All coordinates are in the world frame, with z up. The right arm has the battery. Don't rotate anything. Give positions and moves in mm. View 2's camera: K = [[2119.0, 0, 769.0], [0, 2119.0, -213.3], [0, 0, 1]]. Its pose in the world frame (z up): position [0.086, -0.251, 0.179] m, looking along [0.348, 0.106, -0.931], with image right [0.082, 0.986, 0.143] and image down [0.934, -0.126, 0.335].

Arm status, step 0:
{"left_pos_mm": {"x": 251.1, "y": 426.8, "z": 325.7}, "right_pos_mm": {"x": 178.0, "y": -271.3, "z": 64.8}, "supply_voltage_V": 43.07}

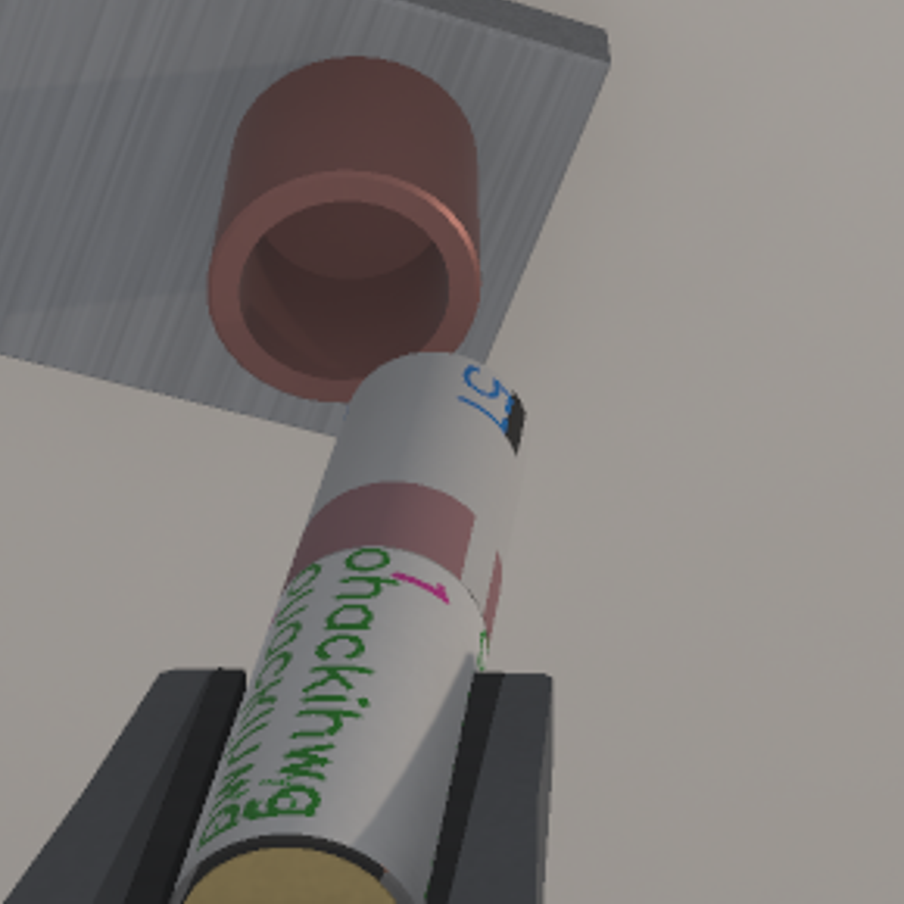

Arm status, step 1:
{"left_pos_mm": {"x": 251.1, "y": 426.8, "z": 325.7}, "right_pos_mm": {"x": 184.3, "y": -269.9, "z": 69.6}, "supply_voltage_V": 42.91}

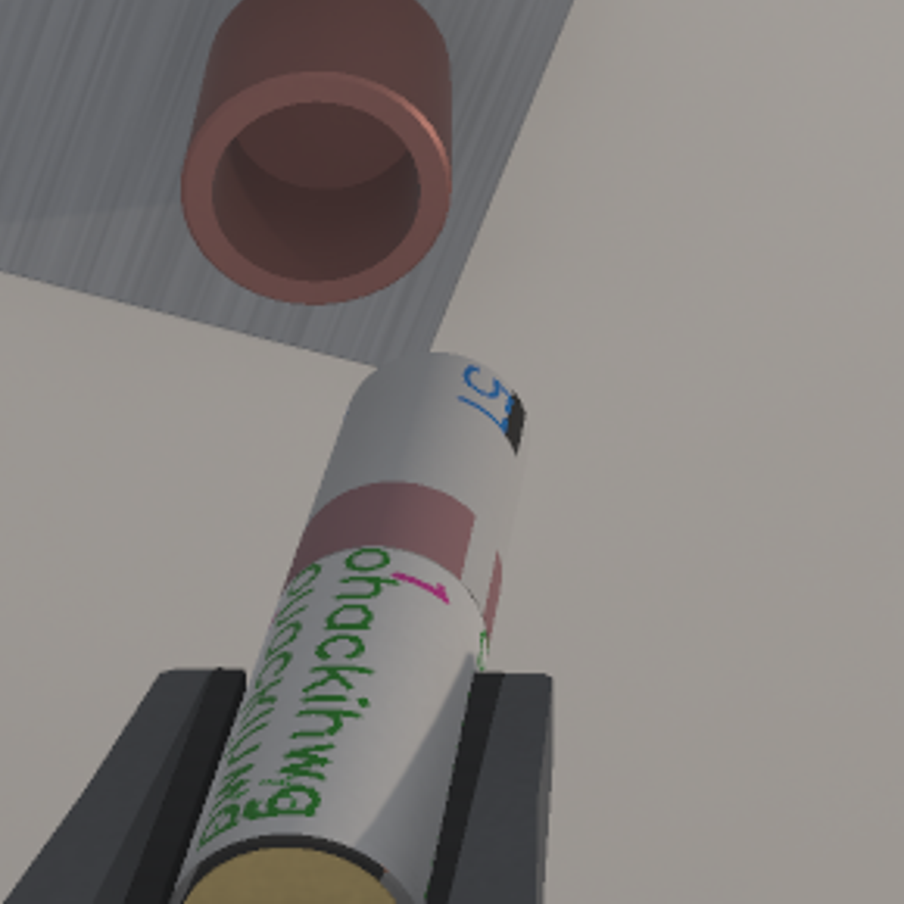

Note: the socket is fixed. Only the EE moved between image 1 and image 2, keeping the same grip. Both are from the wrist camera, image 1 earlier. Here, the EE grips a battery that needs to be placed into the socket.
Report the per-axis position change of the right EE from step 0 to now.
{"x": 6.3, "y": 1.4, "z": 4.8}
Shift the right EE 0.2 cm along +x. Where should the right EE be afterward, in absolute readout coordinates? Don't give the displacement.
{"x": 186.3, "y": -269.9, "z": 69.6}
